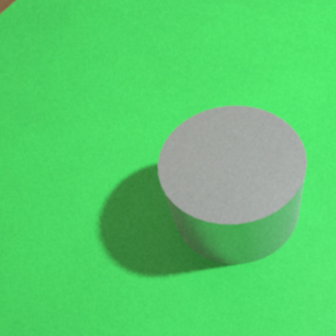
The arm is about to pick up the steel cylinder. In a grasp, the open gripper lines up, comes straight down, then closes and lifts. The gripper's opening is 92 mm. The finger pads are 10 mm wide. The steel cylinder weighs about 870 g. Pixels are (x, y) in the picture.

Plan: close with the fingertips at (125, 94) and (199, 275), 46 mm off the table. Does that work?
No.
